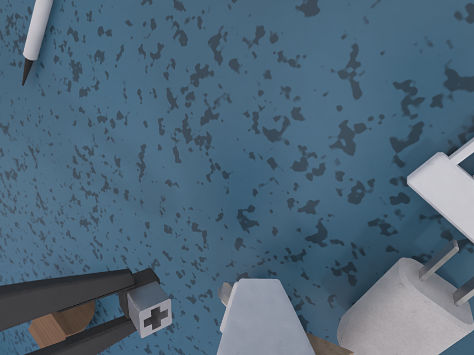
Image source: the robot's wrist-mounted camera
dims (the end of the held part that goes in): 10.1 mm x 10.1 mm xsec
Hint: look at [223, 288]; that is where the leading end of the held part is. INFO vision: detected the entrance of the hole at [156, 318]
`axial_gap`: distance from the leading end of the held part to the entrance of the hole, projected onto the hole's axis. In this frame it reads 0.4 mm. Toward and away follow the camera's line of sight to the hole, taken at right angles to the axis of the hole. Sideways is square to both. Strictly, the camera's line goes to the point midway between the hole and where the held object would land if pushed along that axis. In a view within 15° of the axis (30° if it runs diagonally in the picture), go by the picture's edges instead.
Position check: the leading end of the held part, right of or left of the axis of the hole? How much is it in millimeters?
Right, 29.9 mm

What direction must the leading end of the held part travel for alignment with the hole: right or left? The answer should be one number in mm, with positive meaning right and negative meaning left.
-29.9

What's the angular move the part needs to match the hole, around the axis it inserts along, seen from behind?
19 degrees counterclockwise

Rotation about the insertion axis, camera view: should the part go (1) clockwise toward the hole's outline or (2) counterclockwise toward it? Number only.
2

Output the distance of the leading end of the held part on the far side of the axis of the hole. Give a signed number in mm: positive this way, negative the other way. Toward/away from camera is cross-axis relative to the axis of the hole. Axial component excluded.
17.0

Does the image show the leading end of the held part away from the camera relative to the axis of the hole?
Yes

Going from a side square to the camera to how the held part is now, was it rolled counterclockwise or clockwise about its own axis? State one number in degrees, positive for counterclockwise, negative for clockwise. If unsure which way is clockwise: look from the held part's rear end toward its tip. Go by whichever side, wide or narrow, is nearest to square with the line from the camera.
36

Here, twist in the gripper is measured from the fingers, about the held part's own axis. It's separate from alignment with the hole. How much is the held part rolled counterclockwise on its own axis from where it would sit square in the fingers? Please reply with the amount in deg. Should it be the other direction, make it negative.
-20
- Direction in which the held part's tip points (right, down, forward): [-0.60, -0.28, 0.75]
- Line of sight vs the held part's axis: 51°
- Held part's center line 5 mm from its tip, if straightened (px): [229, 294]
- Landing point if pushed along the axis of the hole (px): [223, 287]
